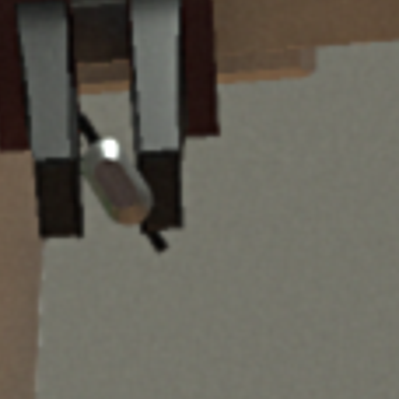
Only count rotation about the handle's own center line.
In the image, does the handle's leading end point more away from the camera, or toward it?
Toward

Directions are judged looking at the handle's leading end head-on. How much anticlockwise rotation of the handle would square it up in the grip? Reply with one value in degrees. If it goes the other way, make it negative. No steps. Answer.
-28.1
